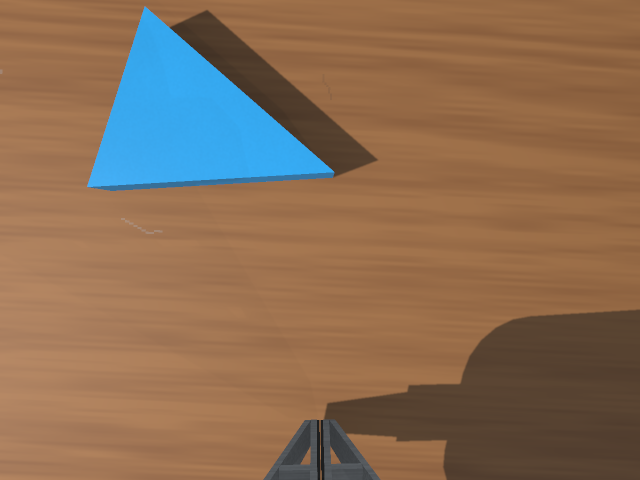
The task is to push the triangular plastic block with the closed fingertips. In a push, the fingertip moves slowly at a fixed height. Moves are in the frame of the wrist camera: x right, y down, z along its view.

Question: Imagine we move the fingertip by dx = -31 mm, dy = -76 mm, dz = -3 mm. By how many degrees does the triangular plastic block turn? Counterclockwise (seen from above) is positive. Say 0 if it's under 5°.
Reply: 0
